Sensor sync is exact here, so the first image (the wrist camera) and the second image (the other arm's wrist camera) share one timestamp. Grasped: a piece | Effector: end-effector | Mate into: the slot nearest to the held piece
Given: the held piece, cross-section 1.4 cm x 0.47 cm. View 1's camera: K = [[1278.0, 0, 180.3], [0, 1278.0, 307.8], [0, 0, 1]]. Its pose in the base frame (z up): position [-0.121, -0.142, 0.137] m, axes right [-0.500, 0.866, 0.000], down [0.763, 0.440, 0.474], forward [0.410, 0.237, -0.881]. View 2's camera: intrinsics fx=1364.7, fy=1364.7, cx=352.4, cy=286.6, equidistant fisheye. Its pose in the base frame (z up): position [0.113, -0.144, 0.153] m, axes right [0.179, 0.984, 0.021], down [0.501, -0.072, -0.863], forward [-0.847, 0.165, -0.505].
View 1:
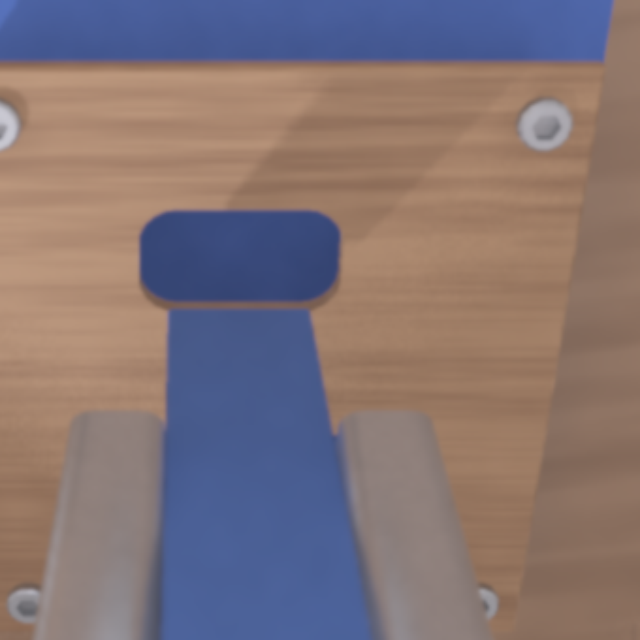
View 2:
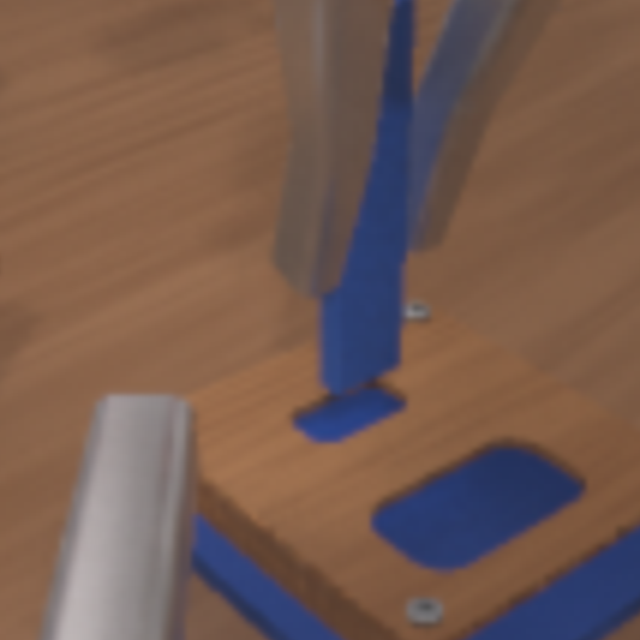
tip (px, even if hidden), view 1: (238, 326)
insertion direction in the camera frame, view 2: [-0.02, 0.86, 0.51]
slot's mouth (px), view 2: (349, 409)
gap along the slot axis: 8.4 mm
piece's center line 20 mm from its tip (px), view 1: (247, 439)
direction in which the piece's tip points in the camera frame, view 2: [-0.02, 0.86, 0.50]

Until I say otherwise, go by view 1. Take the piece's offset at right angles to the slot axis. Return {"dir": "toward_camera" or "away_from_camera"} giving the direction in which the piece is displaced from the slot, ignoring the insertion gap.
{"dir": "away_from_camera"}
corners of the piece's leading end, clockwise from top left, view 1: (172, 310), (304, 310), (303, 342), (172, 342)
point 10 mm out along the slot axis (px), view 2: (351, 360)
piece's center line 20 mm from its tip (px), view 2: (363, 272)
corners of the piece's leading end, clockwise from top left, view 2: (323, 386), (382, 359), (397, 368), (337, 396)
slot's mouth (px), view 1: (240, 261)

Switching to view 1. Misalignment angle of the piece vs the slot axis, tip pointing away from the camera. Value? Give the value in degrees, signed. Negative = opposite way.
0
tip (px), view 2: (360, 377)
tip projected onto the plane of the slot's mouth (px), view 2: (359, 418)
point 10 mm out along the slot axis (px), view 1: (244, 307)
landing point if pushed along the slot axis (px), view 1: (235, 287)

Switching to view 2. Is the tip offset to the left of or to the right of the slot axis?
right

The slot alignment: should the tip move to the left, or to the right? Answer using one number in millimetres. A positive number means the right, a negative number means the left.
-1.7
